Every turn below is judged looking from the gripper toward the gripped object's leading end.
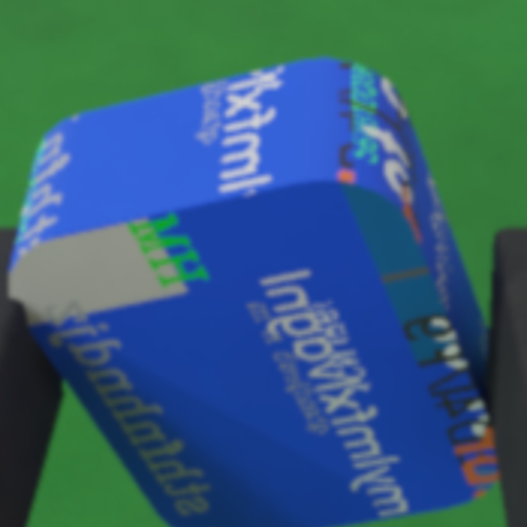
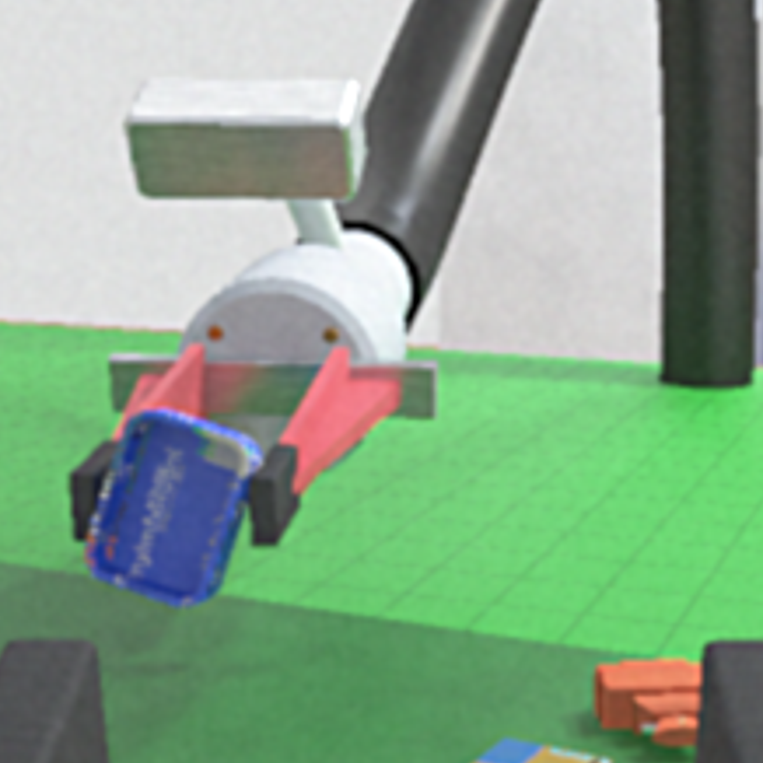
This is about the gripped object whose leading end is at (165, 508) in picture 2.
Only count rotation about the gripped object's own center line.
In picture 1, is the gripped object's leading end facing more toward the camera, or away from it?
Away

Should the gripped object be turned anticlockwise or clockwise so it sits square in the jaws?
Clockwise

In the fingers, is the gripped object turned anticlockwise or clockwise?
Anticlockwise
